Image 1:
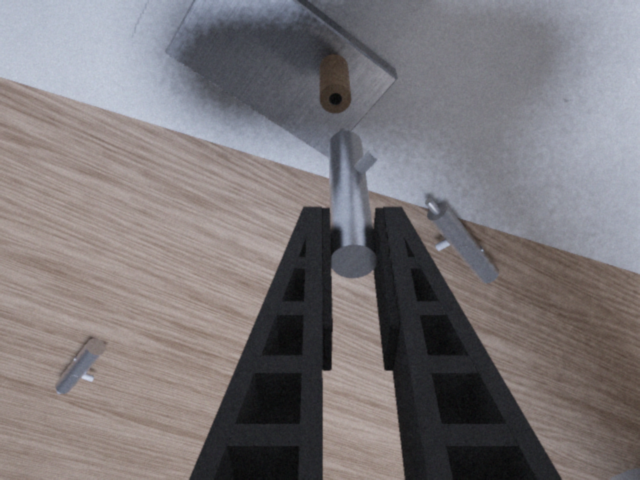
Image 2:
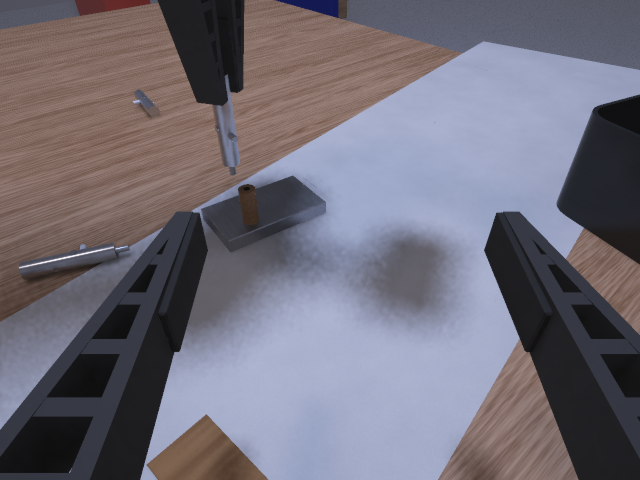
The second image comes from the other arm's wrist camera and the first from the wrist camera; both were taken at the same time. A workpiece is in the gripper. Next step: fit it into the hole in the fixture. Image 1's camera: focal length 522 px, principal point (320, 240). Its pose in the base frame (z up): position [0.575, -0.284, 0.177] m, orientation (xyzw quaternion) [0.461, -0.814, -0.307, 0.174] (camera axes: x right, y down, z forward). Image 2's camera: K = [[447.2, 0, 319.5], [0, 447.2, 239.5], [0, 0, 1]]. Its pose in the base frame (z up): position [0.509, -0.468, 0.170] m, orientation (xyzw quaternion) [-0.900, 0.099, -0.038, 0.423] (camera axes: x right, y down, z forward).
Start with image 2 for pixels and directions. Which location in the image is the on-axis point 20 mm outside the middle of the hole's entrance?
(242, 157)

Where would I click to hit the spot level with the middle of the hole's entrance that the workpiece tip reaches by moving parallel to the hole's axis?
(235, 189)

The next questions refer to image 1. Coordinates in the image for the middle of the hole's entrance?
(335, 99)

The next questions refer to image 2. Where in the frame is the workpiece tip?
(233, 173)

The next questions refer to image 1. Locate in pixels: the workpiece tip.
(344, 132)

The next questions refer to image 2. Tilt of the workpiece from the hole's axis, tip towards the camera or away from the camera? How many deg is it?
0.0°

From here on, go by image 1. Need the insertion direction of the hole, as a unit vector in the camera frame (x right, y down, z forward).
[0.00, -0.66, 0.75]

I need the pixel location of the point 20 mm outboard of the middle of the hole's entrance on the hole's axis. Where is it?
(337, 133)

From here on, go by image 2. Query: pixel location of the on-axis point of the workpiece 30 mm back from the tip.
(224, 122)

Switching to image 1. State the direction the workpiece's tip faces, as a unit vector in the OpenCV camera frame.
[0.00, -0.66, 0.75]

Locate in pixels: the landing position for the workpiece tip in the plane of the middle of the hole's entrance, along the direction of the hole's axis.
(343, 115)

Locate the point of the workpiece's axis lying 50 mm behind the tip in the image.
(352, 248)

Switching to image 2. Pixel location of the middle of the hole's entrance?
(246, 188)

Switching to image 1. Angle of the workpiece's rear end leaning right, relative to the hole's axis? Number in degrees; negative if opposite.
0.0

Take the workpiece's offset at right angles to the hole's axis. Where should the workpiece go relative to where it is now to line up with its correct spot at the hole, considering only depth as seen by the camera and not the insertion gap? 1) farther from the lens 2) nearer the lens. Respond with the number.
2
